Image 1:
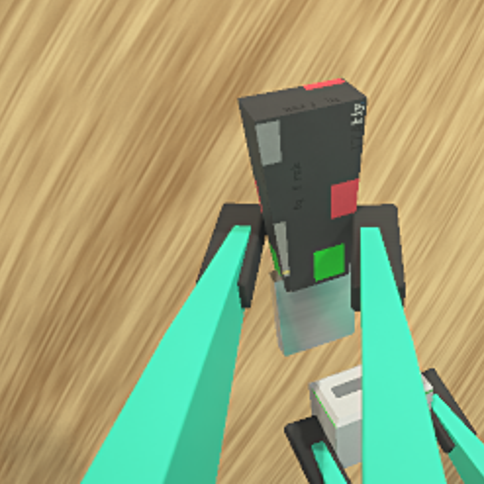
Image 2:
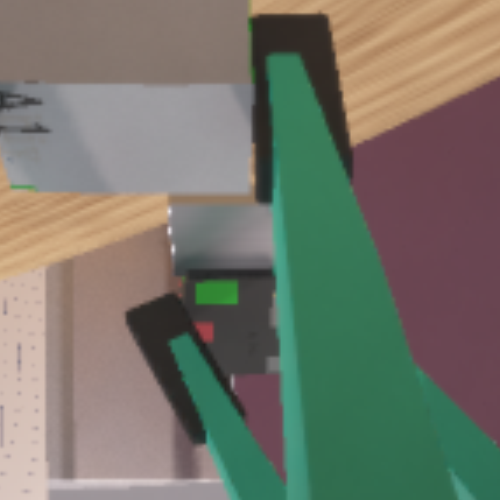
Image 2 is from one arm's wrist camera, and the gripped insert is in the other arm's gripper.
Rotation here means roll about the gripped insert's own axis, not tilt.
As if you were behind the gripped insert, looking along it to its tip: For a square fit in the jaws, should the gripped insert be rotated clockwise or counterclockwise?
Clockwise

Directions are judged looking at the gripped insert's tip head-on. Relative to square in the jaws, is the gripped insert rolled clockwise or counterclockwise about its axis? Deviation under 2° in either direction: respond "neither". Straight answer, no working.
Clockwise
